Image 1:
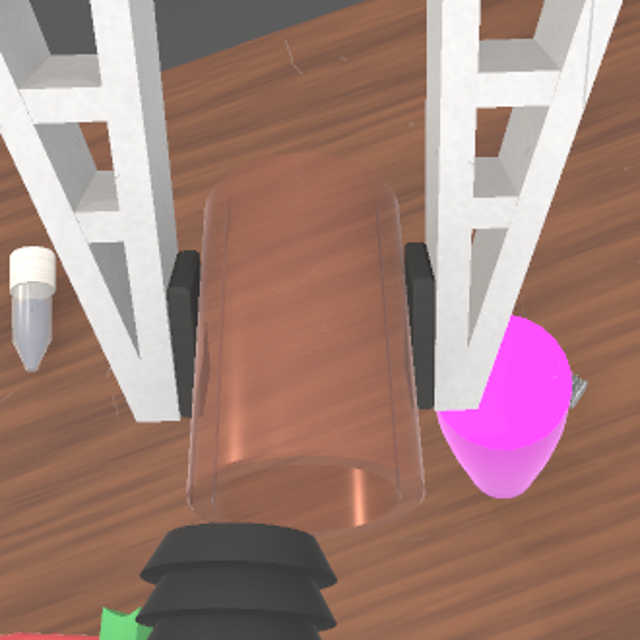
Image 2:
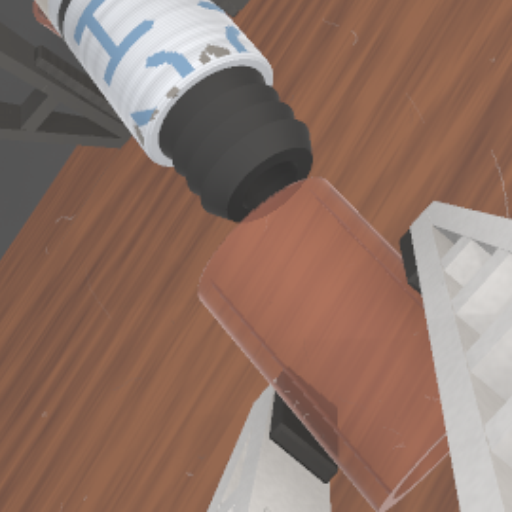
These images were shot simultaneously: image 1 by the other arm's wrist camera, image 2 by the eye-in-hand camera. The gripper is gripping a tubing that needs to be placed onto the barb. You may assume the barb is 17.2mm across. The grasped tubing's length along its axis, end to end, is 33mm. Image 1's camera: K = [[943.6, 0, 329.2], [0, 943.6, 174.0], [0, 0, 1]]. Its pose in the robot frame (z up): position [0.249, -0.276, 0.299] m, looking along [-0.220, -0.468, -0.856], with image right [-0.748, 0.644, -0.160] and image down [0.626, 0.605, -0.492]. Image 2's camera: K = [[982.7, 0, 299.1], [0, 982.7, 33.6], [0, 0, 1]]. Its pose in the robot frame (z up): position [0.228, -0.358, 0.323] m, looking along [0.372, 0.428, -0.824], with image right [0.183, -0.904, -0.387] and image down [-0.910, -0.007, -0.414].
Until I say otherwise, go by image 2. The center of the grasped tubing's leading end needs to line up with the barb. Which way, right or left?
right

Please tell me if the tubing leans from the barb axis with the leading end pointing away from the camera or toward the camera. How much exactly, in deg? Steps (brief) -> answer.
Leading end at (264, 239)
30 mm back along its center line: (430, 422)
If it were straight, that would be at (413, 433)
The difference has a component of 4.7 px away from the camera
At about 1.79 px/mm, that's 4.7 / 1.79 = 2.6 mm
Its back end leans asin(2.6 / 30) = 5° that way, so its leading end points toward the camera
Final answer: toward, 5°

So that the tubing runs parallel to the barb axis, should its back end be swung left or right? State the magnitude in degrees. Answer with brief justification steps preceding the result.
Leading end at (264, 239)
30 mm back along its center line: (430, 422)
If it were straight, that would be at (413, 433)
The difference has a component of 19.6 px right
At about 8.84 px/mm, that's 19.6 / 8.84 = 2.2 mm
Its back end leans asin(2.2 / 30) = 4° that way, so its leading end points left
Final answer: left, 4°

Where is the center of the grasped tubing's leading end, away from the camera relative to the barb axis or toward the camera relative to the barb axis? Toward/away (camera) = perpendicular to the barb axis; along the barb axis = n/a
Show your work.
Image 2: leading end at (264, 239), barb at (270, 185)
Image 1: leading end at (306, 501), barb at (241, 539)
Let g be the gap along the axis, d the offset away from image 2's camera, and s the offset to the right in image 2
s ≈ -4.9 mm
In image 2 it looks 4.9 mm out along the axis: 0.9 g + 0.44 d + 0.01 s = 4.9
In image 1 it looks 3.5 mm out along the axis: 0.98 g - 0.18 d - 0.08 s = 3.5
Solving: g = 3.8 mm, d = 3.5 mm
Final answer: away
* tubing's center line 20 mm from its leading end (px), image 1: (303, 313)
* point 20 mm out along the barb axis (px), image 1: (253, 330)
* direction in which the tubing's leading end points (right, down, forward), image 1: [0.03, 0.78, -0.62]
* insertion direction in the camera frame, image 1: [-0.01, 0.84, -0.54]
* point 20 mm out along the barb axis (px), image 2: (366, 304)
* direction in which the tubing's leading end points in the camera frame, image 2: [-0.65, -0.61, 0.44]
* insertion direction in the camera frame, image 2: [-0.58, -0.62, 0.53]
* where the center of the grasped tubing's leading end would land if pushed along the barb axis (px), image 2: (248, 218)
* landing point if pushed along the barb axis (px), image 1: (305, 544)
